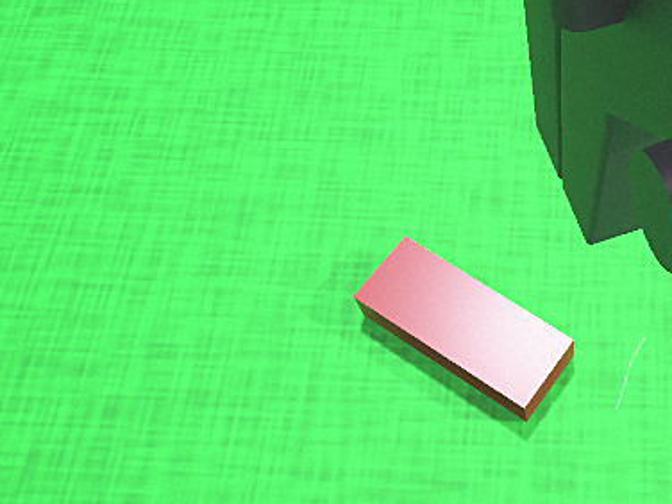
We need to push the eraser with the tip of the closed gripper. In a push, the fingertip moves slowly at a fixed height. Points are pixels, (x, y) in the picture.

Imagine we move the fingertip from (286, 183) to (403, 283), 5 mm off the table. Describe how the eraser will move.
It slides along with almost no turn.
